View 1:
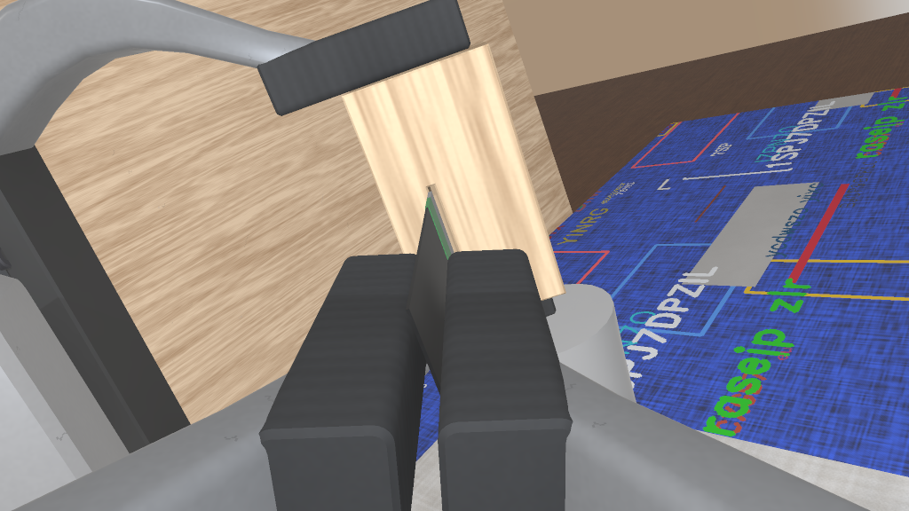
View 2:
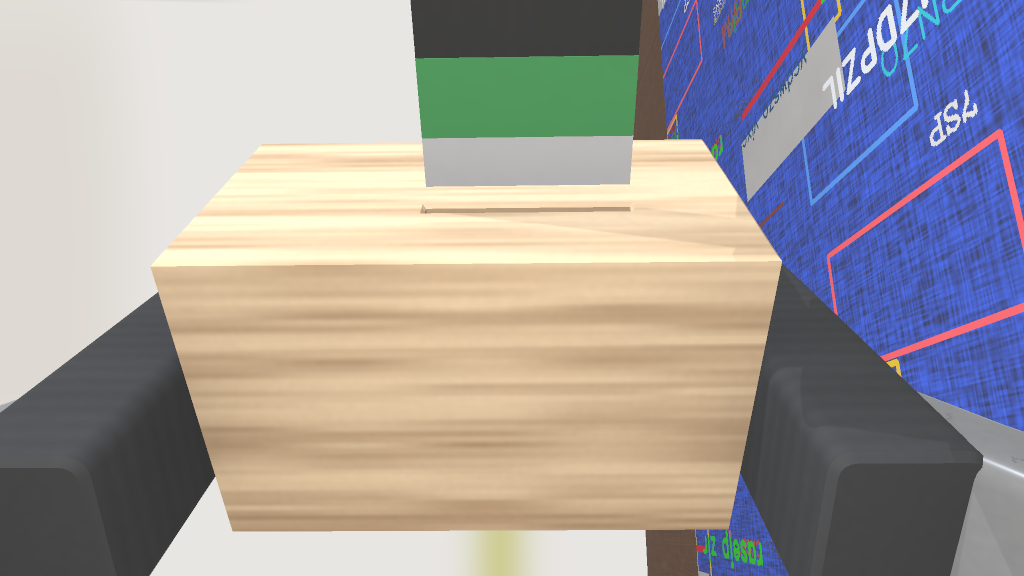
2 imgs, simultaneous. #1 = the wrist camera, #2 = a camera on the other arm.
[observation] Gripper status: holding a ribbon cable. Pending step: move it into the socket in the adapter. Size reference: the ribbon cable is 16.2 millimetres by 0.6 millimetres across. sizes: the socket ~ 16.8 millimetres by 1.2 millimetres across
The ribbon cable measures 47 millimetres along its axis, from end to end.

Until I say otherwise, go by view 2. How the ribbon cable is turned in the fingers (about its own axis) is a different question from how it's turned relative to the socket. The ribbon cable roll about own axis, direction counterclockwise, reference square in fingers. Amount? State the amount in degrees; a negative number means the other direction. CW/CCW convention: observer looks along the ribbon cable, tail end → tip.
+16
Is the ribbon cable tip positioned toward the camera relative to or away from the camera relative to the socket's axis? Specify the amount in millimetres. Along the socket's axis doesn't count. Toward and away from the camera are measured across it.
Toward, 0.2 mm
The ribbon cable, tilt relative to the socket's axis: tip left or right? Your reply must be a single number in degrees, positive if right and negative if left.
0
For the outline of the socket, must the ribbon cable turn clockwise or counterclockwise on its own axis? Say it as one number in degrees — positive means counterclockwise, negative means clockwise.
0
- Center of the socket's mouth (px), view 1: [447, 231]
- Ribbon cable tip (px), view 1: [446, 235]
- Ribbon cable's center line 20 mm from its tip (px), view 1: [442, 279]
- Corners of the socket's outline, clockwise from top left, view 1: [427, 187], [434, 185], [466, 273], [459, 275]
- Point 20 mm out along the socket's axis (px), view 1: [444, 273]
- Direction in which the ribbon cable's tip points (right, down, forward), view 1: [0.00, -0.32, 0.95]
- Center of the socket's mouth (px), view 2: [527, 207]
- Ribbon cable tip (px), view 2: [527, 184]
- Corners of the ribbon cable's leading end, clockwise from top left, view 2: [427, 183], [627, 181], [628, 184], [427, 186]
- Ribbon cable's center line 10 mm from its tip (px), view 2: [526, 56]
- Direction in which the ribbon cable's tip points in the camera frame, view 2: [0.02, 0.86, 0.51]
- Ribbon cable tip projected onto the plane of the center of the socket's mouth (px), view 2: [527, 208]
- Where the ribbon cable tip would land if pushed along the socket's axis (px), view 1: [446, 231]
